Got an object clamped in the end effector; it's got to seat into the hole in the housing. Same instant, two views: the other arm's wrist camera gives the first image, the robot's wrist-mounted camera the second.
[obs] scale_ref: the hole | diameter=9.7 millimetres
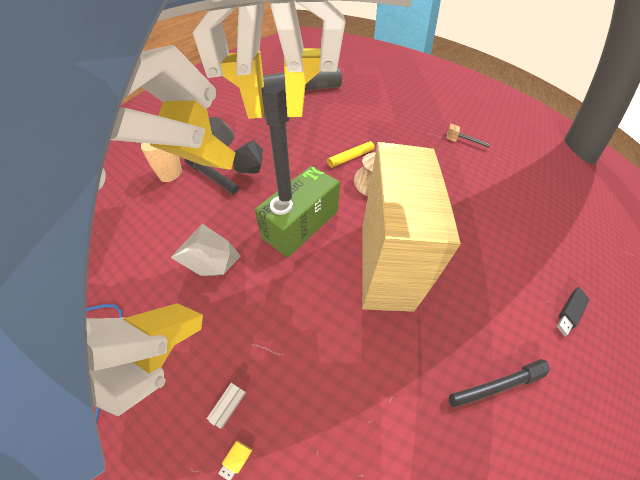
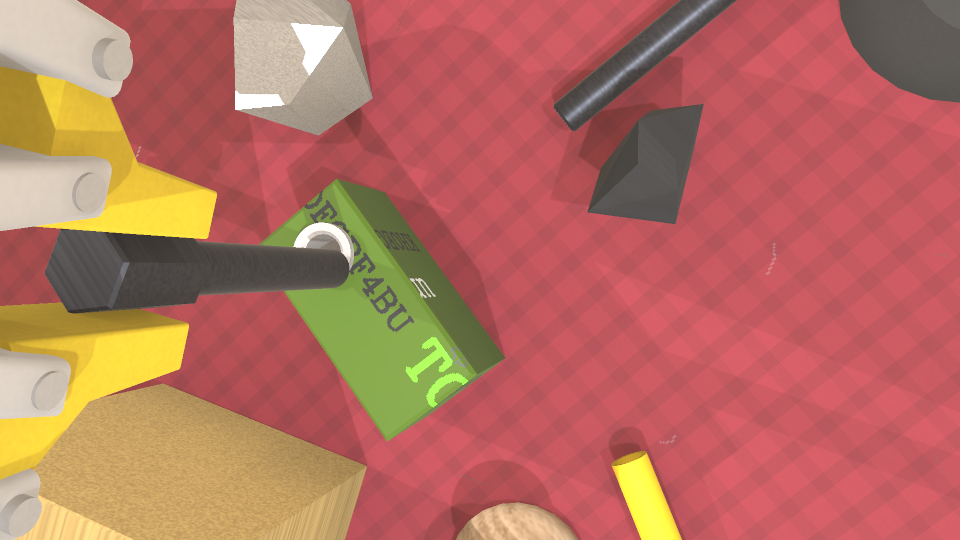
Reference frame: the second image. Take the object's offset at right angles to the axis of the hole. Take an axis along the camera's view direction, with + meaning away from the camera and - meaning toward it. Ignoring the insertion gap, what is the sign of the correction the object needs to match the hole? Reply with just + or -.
+
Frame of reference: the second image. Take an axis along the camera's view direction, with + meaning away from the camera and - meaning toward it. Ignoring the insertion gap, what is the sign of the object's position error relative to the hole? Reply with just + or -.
-
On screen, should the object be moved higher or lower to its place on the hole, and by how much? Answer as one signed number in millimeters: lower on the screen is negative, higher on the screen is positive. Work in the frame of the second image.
+3.6 mm
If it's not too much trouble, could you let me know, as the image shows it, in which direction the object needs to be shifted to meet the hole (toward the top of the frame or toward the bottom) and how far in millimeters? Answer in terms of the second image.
Toward the top of the frame, 3.6 mm
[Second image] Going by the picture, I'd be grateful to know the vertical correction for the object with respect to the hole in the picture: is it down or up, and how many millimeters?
Up, 3.6 mm
